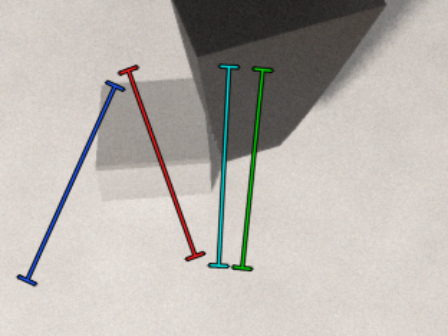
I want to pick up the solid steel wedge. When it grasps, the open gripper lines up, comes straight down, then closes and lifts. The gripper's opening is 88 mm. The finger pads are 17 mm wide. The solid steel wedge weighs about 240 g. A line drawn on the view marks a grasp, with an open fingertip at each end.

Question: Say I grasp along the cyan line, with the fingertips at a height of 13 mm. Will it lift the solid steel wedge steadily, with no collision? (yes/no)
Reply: no
